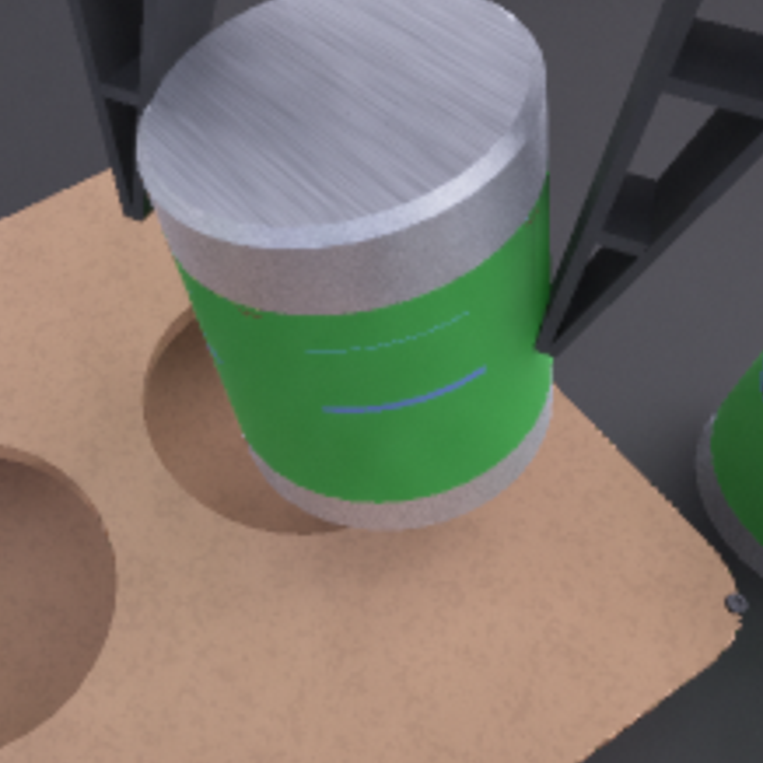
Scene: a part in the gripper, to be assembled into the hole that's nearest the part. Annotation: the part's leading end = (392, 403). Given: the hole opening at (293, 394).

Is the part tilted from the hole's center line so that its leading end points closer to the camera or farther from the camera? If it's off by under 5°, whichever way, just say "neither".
neither
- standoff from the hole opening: 13.6 mm

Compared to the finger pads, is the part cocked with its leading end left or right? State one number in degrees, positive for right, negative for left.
16.0
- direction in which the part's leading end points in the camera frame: [0.27, 0.62, 0.74]

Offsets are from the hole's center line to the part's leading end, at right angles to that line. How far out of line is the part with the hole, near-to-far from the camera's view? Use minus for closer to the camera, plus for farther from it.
-5.5 mm

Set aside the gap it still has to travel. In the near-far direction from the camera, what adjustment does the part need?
Move it farther from the camera.
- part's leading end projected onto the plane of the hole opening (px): (383, 436)
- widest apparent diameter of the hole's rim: 304 px
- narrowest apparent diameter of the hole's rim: 258 px
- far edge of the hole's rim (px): (320, 277)
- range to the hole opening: 23.0 cm
